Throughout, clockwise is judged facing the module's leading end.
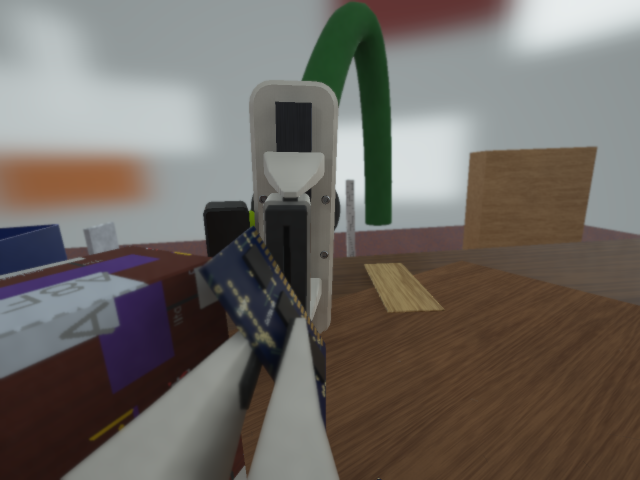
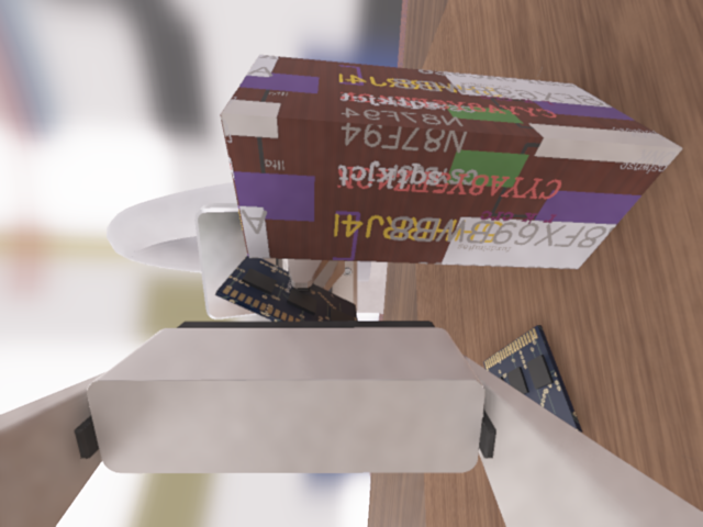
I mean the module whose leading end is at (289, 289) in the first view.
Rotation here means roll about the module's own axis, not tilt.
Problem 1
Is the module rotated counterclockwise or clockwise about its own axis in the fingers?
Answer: clockwise
